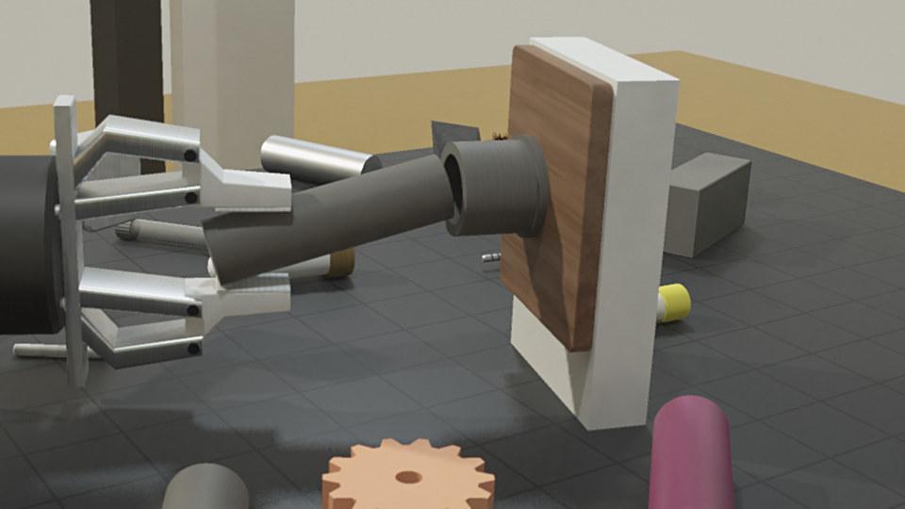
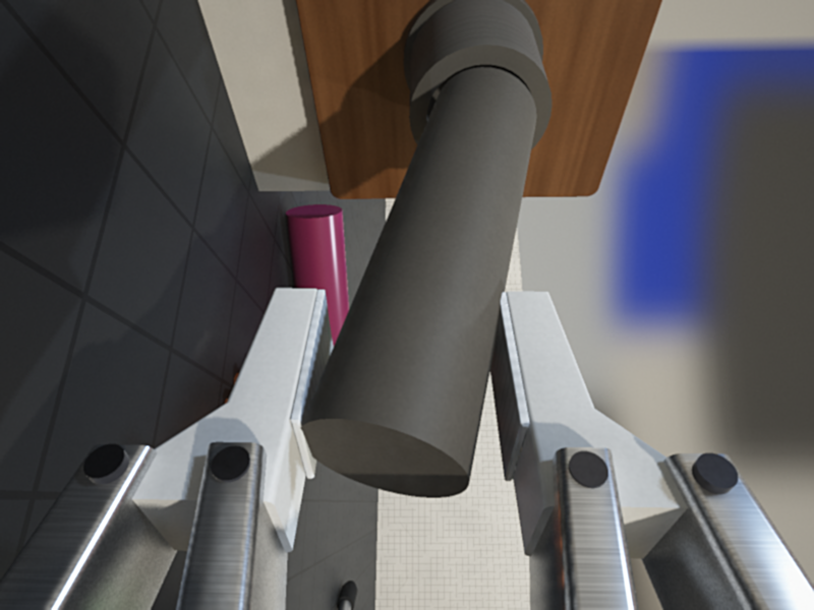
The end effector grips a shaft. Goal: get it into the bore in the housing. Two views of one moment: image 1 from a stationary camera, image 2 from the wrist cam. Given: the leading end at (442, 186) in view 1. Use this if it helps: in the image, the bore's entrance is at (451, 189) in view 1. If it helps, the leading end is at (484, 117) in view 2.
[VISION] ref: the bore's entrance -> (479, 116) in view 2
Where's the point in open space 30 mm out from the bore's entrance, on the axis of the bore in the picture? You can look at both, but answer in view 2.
(489, 193)
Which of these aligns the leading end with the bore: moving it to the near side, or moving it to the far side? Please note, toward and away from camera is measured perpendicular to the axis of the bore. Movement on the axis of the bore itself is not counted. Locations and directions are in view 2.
Far side
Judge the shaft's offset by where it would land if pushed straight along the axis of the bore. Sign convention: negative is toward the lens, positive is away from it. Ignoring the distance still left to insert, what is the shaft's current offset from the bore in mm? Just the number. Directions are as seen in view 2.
-1.4
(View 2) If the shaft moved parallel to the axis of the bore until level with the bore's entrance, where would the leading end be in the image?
(483, 110)
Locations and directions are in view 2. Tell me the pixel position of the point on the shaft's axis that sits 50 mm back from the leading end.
(441, 262)
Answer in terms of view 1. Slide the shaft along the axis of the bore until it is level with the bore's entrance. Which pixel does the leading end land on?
(450, 186)
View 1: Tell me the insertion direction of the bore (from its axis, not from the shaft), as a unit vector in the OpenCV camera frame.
[0.96, -0.05, 0.29]
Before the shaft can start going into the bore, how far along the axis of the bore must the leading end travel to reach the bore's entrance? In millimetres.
3.1 mm
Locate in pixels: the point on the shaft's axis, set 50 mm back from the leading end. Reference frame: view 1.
(315, 223)
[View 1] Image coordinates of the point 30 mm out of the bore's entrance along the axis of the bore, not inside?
(374, 192)
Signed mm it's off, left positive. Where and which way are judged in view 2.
-1.1 mm
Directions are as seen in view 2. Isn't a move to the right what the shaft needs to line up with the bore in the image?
No
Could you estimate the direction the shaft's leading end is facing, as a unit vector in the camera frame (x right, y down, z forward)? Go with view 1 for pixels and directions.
[0.94, -0.28, 0.21]
